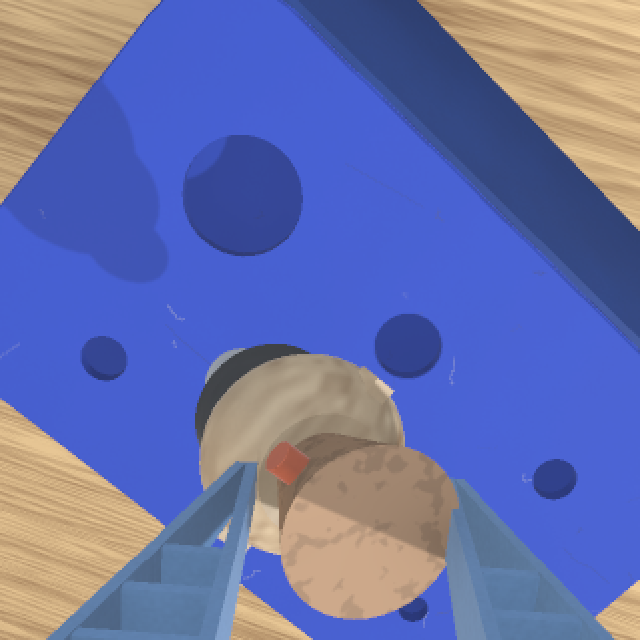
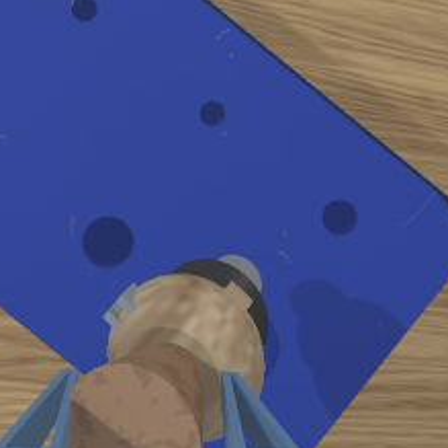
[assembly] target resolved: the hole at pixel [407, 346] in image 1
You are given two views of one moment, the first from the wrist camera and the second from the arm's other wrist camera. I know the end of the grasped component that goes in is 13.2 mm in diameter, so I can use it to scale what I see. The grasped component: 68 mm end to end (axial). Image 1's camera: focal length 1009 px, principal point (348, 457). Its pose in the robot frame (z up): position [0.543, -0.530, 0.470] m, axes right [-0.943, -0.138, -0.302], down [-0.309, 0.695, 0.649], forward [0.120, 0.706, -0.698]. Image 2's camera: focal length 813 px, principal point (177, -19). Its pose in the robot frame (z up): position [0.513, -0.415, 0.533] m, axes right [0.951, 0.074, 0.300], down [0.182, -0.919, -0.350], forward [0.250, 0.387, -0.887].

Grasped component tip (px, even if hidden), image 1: (239, 381)
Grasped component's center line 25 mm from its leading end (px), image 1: (277, 424)
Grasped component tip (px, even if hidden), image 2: (235, 280)
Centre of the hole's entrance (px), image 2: (108, 242)
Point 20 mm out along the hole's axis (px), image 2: (103, 267)
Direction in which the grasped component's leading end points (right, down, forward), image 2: [0.32, -0.03, 0.95]
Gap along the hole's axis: 29.8 mm
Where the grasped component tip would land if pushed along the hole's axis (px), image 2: (226, 242)
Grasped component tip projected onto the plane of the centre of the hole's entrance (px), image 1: (253, 337)

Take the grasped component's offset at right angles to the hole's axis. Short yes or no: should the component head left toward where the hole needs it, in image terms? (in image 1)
No

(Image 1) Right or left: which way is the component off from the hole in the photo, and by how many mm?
Left, 33.1 mm

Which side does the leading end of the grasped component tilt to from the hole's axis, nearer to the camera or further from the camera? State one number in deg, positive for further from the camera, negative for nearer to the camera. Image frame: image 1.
2

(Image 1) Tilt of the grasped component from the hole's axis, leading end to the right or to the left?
Left

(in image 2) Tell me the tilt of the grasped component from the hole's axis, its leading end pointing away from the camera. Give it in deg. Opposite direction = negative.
-2

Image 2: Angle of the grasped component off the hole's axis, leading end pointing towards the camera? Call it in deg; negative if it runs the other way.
2
